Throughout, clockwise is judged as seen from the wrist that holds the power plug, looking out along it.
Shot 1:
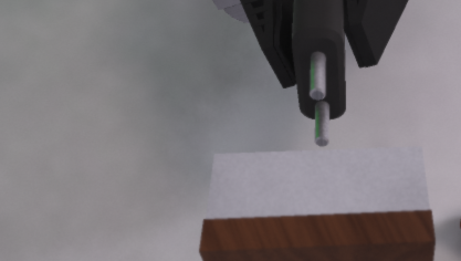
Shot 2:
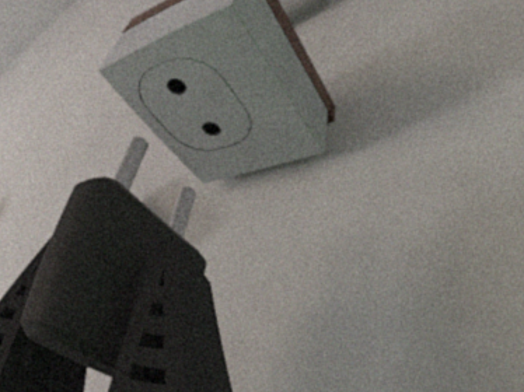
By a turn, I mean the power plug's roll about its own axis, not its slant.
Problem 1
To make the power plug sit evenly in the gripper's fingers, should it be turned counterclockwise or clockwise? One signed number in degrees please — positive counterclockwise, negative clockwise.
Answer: -17.3
